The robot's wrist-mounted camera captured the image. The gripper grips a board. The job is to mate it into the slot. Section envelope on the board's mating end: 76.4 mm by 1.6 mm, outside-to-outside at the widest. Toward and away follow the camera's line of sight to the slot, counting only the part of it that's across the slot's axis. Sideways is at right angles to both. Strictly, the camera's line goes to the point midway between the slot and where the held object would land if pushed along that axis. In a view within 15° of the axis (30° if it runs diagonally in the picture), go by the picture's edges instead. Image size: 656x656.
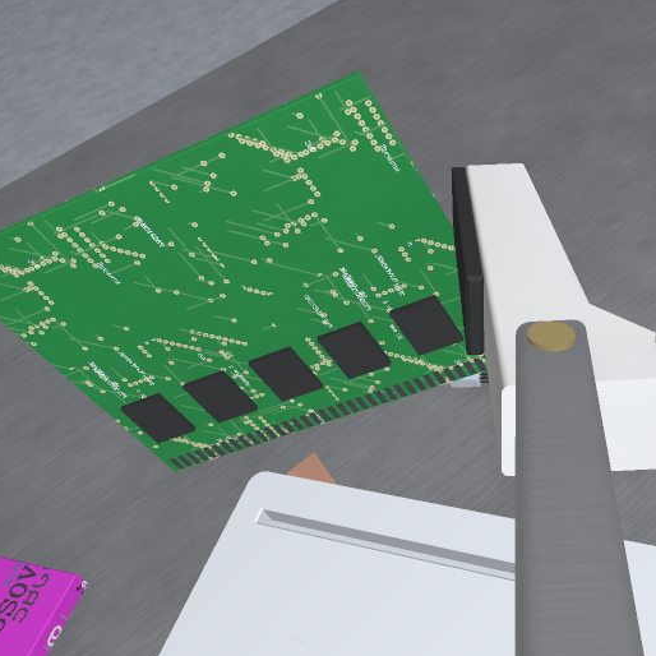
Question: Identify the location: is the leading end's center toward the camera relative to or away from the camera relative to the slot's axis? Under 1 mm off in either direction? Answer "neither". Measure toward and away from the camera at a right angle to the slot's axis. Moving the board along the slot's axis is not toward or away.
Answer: Away

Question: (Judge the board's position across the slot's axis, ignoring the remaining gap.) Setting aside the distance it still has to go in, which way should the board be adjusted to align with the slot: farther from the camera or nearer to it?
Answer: Nearer

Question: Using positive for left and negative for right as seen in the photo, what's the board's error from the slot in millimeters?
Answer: -2.7 mm

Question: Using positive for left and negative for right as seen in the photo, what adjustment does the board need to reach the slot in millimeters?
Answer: +2.7 mm

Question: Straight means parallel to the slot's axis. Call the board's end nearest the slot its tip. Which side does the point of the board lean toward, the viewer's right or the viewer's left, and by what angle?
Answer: The viewer's right, 8°

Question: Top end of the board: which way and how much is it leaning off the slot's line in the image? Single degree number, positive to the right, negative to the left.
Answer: -8°

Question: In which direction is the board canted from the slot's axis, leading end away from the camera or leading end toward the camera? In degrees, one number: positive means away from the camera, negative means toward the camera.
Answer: -8

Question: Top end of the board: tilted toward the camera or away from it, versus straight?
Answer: Away

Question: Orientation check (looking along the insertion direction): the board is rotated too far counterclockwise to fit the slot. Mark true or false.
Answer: True

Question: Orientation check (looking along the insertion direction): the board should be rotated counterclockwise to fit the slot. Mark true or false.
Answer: False

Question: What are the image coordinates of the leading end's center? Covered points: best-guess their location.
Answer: (340, 415)

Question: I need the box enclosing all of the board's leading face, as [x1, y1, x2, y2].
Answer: [182, 354, 519, 469]

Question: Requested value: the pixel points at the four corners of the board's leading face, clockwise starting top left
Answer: (183, 463), (518, 354), (519, 360), (182, 469)

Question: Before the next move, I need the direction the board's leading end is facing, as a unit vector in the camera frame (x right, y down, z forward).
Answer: [0.43, 0.71, 0.57]

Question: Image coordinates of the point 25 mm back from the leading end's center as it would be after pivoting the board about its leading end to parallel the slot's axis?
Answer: (292, 332)

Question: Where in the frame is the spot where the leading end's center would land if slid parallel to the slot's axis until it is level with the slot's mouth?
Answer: (408, 531)
